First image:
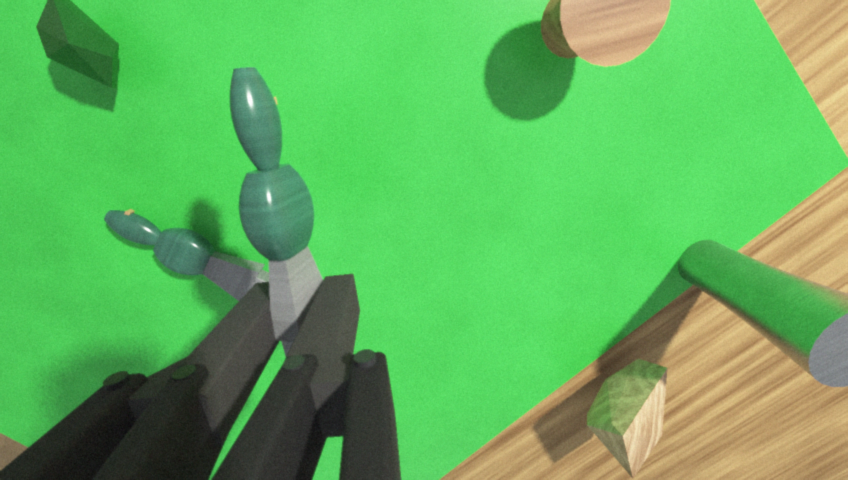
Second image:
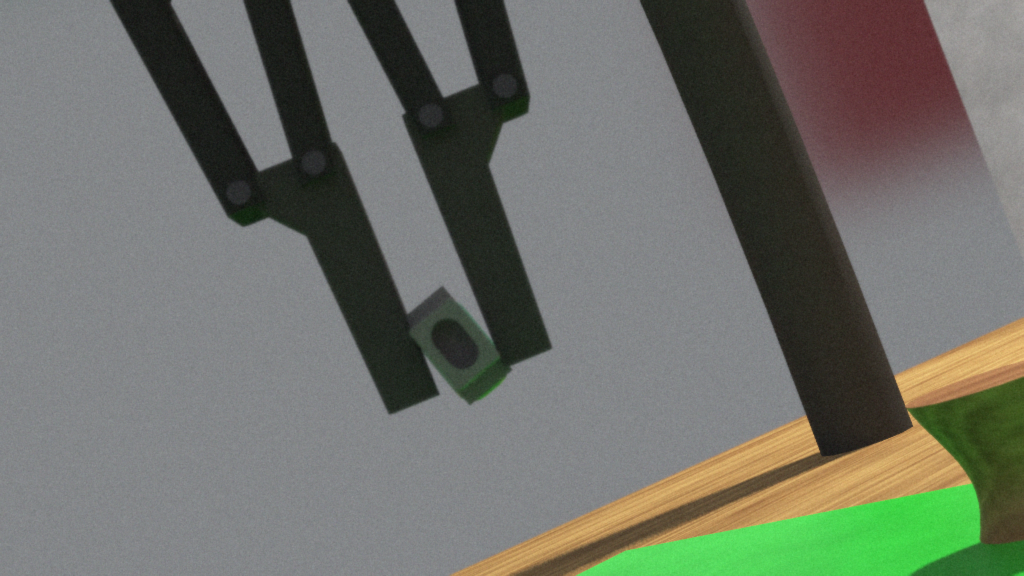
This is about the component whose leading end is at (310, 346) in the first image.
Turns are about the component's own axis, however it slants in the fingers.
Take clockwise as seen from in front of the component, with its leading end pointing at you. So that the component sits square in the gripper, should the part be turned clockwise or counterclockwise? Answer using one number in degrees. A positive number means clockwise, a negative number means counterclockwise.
18
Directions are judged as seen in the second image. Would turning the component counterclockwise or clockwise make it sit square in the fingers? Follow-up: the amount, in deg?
clockwise, 18 degrees
